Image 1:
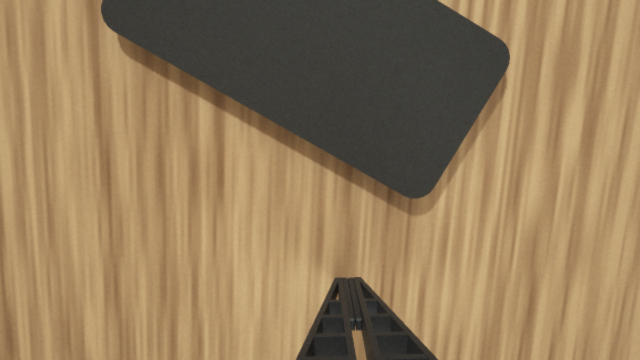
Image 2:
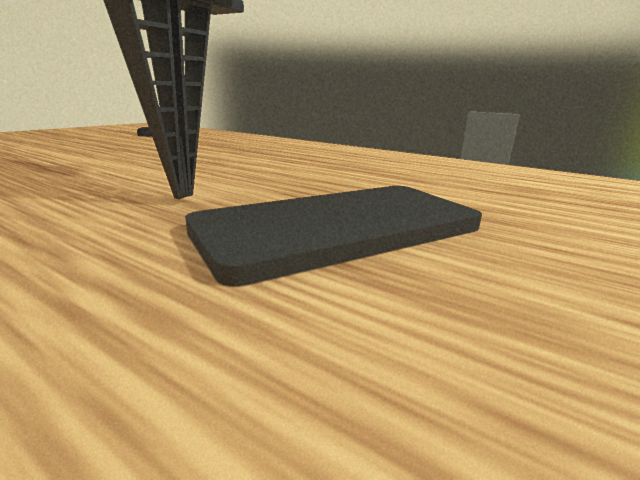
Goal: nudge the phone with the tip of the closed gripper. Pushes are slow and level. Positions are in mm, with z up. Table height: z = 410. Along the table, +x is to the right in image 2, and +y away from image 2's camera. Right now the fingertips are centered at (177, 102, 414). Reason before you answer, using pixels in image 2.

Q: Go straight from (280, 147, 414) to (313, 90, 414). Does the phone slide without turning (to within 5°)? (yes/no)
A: Center of mass: (340, 221)
Path: (355, 182) to (423, 209)
Looking along the push, its line passes 53 mm left of the center of mass.
Pushing on the left turns it clockwise.
Answer: no
